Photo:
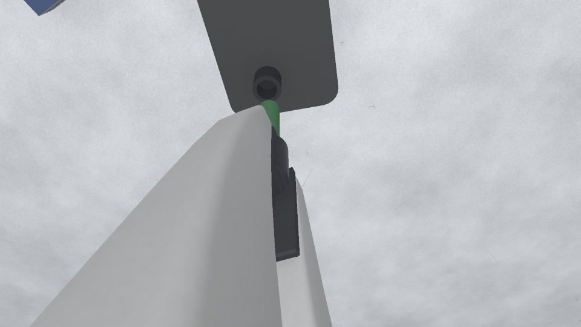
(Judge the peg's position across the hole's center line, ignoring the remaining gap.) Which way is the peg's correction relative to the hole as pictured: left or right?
Left
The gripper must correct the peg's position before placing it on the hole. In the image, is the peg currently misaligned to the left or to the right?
To the right
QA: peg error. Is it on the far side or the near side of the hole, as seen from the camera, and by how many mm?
Near side, 0.7 mm
